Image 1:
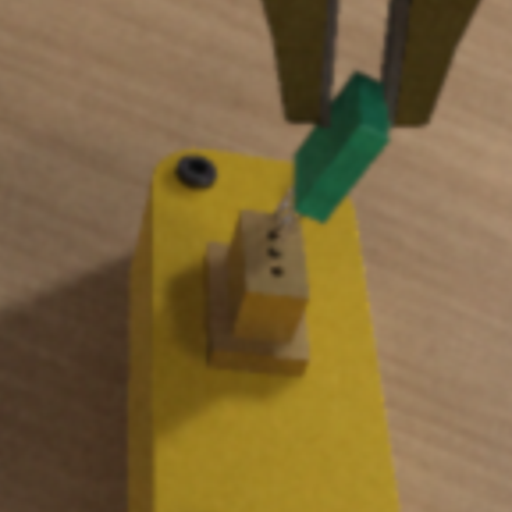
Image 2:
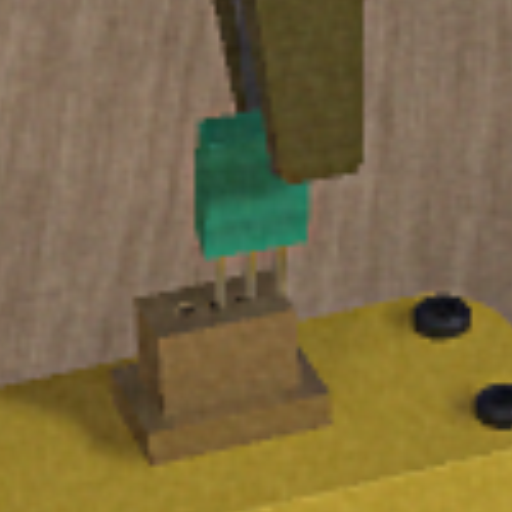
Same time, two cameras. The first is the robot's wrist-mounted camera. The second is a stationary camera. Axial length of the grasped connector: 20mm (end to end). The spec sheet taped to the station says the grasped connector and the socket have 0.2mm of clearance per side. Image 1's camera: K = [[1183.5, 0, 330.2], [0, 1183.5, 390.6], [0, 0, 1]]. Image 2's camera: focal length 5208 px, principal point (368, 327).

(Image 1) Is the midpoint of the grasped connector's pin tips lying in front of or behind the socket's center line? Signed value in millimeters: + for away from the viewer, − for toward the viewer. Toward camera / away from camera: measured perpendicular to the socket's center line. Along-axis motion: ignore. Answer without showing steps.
2.9
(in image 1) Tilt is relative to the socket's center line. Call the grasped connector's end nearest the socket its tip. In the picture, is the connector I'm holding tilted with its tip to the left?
Yes
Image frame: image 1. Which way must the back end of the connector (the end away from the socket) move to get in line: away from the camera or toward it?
Toward it
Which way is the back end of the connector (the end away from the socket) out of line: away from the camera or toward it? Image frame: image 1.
Away from the camera
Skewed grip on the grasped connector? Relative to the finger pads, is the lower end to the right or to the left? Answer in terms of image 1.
left
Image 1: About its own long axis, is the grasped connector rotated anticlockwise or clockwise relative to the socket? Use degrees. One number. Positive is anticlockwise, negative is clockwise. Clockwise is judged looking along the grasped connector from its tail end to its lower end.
-3.9
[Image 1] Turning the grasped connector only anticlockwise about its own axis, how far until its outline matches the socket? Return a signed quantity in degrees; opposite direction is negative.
3.9
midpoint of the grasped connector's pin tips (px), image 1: (276, 231)
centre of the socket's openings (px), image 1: (274, 252)
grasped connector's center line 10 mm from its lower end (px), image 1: (323, 169)
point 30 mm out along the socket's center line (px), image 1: (360, 17)
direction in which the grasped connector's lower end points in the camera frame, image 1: [-0.51, 0.54, 0.67]
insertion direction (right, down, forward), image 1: [-0.28, 0.59, 0.76]
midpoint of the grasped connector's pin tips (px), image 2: (249, 295)
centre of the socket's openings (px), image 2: (214, 303)
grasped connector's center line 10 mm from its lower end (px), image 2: (251, 209)
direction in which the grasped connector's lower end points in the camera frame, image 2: [-0.04, 0.69, 0.72]
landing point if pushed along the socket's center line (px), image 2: (249, 298)
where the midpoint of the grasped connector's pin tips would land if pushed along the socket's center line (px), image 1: (276, 233)
